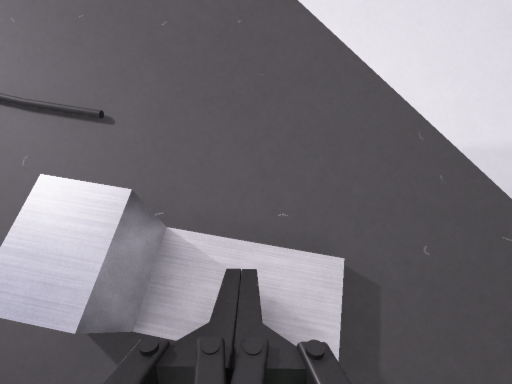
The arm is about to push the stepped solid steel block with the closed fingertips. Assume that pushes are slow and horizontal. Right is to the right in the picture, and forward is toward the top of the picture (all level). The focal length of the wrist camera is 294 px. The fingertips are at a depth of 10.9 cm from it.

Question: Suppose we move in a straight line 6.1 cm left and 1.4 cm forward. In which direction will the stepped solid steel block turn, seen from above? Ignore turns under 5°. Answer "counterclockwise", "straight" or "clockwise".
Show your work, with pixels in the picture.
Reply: The push goes from [241, 288] to [85, 251].
In the picture, it goes mostly left.
The center of mass is at [145, 272]. Projected to the push's height, it's at [115, 257].
The push's line passes through the center of mass.
Pushing left, through the center of mass, slides it with almost no turn.
Answer: straight
